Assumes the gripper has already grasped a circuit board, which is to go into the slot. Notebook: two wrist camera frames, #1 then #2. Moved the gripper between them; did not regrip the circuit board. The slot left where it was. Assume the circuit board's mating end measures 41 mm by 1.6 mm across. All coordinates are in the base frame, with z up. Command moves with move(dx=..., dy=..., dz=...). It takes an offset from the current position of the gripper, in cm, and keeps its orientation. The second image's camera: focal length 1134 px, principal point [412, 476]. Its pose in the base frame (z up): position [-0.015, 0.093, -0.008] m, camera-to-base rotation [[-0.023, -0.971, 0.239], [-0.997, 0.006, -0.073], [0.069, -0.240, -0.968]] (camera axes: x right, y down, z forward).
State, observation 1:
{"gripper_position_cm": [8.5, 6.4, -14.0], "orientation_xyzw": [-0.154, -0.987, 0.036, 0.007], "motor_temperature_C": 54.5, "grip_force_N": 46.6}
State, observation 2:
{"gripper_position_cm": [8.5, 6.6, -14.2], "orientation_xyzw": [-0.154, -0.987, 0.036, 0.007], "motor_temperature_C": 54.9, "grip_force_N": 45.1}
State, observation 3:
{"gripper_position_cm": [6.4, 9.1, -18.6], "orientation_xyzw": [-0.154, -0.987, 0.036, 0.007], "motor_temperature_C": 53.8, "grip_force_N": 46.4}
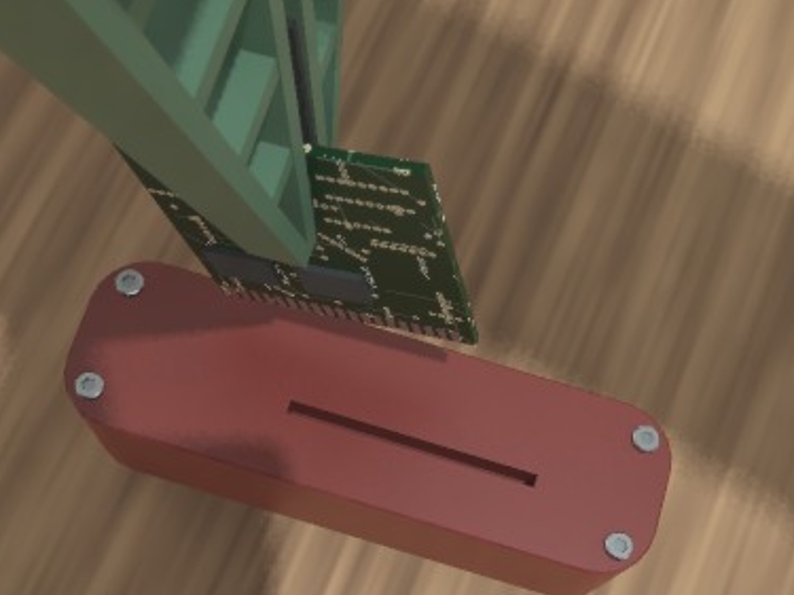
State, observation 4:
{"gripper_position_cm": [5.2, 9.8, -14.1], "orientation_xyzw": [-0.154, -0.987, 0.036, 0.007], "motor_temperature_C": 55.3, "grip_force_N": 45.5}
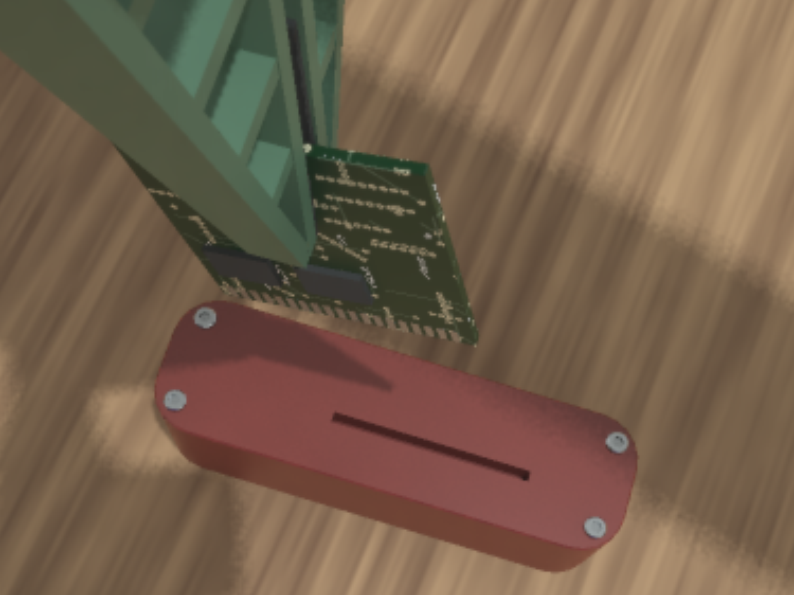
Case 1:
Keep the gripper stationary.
move(dx=0.0, dy=0.0, dz=0.0)
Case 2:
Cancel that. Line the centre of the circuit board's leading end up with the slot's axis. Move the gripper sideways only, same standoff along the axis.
move(dx=-0.5, dy=-1.7, dz=0.0)
